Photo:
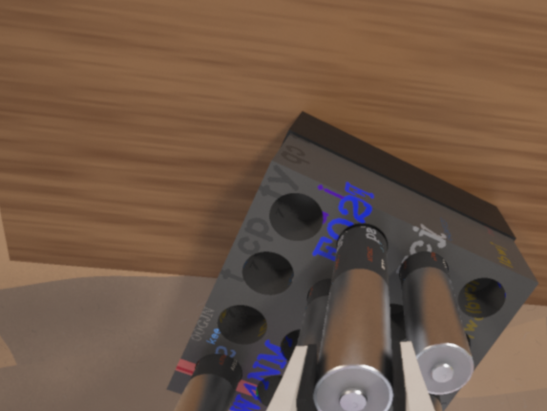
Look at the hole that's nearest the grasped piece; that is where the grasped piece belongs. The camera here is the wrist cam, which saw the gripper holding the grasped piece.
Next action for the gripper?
It's lined up and straight, so push it straight in.
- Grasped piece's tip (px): [362, 248]
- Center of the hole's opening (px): [362, 246]
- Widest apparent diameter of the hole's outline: 52 px
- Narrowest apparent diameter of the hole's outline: 45 px
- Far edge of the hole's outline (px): [361, 268]
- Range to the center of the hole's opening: 16.3 cm
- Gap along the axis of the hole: 1.5 mm
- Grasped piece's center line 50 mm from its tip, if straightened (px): [356, 348]
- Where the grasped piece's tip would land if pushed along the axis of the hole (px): [362, 245]
